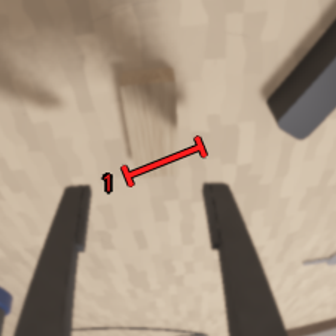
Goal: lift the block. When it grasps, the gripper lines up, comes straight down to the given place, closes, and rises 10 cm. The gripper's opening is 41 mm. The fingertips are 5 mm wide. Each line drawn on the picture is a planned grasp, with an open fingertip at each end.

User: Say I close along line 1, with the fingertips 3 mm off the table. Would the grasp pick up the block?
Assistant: No.
